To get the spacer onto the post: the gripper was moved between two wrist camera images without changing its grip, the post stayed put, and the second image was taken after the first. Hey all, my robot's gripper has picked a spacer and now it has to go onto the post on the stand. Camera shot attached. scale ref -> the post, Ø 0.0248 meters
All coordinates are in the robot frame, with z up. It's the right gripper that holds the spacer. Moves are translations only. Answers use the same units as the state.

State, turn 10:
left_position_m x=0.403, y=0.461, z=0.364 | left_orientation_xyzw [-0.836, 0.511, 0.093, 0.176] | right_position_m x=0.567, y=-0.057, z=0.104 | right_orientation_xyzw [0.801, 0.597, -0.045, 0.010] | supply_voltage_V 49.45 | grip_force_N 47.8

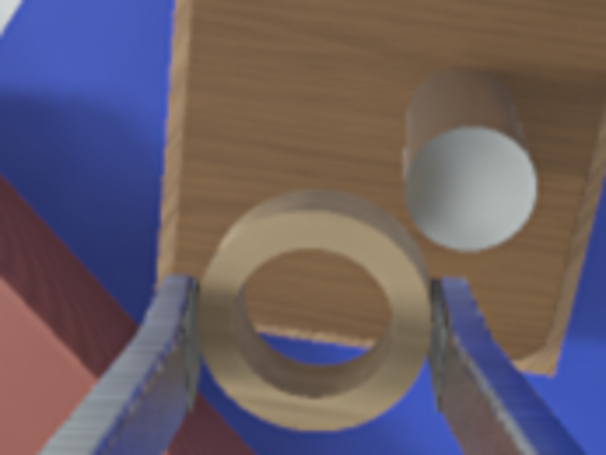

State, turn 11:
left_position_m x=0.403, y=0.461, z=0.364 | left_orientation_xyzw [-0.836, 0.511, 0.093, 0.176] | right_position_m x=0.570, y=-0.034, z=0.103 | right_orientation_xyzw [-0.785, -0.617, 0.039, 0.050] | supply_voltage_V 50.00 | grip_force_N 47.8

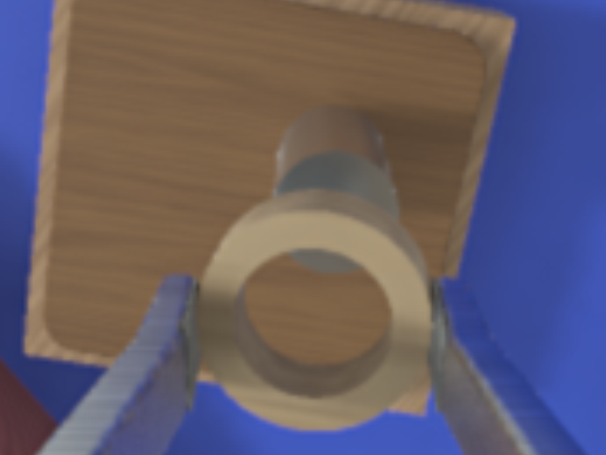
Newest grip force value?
47.8 N
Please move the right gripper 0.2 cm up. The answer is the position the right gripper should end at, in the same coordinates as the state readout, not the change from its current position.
x=0.570, y=-0.034, z=0.105
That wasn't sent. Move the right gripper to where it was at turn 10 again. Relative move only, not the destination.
x=-0.003, y=-0.023, z=0.001
